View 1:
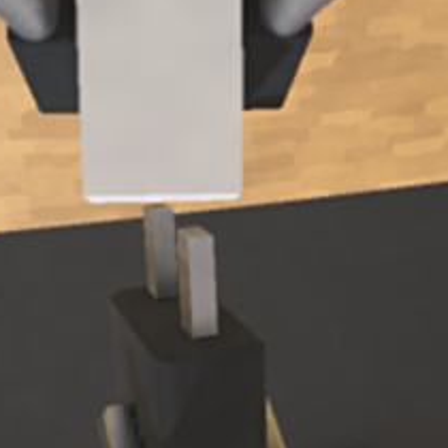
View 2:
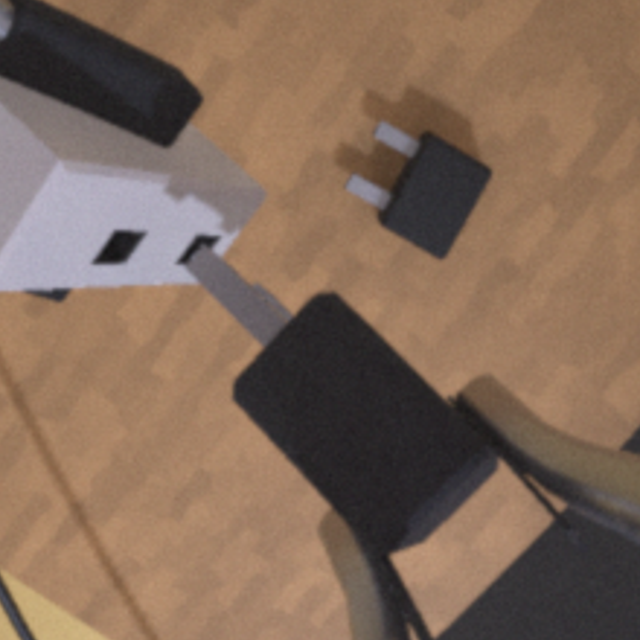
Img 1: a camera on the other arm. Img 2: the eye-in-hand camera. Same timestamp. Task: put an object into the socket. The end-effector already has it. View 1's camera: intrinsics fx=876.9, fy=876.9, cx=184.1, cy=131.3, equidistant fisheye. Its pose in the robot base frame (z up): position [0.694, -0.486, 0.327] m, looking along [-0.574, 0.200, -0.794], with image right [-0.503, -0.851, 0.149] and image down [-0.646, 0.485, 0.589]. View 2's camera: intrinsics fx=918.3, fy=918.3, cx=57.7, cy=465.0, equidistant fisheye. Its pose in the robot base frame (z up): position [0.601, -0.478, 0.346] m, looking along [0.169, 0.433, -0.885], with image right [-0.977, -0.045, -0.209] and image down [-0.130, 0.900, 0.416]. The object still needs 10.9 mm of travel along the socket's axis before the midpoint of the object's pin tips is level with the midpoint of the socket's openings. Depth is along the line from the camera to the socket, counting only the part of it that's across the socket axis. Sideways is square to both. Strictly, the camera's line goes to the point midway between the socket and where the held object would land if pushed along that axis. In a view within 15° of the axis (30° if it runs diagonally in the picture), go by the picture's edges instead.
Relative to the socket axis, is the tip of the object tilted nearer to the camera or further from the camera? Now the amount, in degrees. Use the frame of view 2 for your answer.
3 deg further
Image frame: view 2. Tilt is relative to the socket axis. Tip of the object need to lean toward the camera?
Yes
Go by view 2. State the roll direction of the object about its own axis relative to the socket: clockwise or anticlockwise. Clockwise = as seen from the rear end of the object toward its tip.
Clockwise
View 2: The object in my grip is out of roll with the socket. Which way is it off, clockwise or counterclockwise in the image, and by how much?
Clockwise, by 15°.
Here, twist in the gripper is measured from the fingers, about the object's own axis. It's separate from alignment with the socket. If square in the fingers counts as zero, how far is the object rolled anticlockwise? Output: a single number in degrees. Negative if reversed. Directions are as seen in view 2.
+1
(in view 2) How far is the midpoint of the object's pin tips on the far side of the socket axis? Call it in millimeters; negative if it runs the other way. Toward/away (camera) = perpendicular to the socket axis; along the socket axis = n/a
-1.0
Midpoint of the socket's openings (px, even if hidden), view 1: (150, 154)
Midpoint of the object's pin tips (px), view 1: (174, 217)
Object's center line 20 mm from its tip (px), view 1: (181, 330)
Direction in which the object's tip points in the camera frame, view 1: [-0.05, -0.99, -0.12]
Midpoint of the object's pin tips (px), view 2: (228, 278)
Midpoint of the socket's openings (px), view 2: (162, 248)
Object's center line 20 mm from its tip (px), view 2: (327, 376)
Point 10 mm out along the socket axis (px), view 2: (207, 294)
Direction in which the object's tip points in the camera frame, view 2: [-0.59, -0.72, 0.37]
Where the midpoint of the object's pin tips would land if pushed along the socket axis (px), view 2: (178, 228)
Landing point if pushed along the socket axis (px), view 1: (173, 153)
